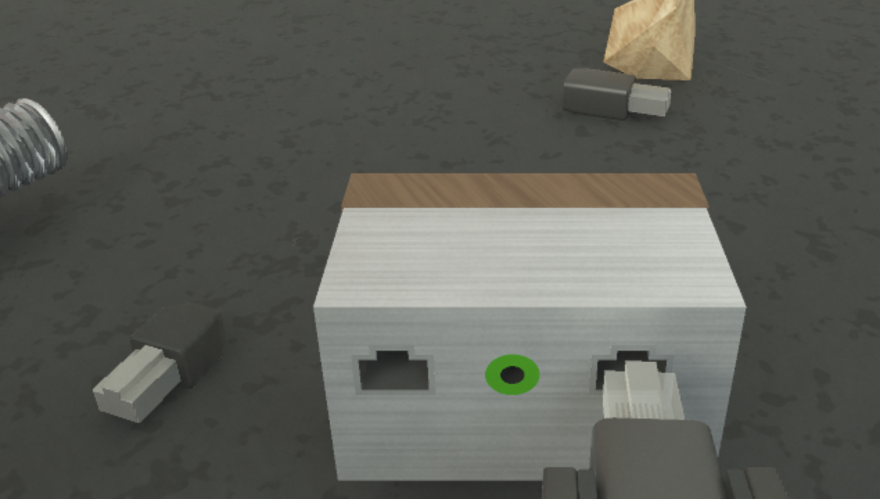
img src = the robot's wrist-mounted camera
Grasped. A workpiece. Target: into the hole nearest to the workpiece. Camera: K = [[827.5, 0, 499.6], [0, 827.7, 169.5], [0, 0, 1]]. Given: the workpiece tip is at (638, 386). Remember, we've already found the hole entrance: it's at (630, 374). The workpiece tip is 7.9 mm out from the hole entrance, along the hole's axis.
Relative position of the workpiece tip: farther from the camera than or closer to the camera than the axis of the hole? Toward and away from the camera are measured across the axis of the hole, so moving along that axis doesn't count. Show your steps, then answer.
Tip at (638, 386), hole at (630, 374)
Gap along the axis ≈ 7.9 mm
Pushed straight in, it lands at (631, 354)
Its miss has a component of 20.3 px closer to the camera
Scale that way ≈ 4.2 px/mm
Offset = 20.3 / 4.2 = 4.8 mm
=> closer

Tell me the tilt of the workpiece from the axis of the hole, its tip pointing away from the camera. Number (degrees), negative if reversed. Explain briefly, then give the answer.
If it were straight, the workpiece would be seen about 45° from end-on
It's seen about 41° from end-on
Its back end leans 45 - 41 = 4° closer to the camera, so its tip points farther from the camera
=> 4

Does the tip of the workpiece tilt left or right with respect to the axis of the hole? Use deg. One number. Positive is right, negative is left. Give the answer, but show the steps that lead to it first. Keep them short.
Tip at (638, 386)
20 mm back along its center line: (652, 478)
If it were straight, that would be at (657, 484)
The difference has a component of 4.3 px left
At about 6.84 px/mm, that's 4.3 / 6.84 = 0.6 mm
Its back end leans asin(0.6 / 20) = 2° that way, so its tip points right
=> 2
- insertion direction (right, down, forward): [0.00, -0.49, 0.87]
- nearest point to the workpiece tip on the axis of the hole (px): (637, 407)
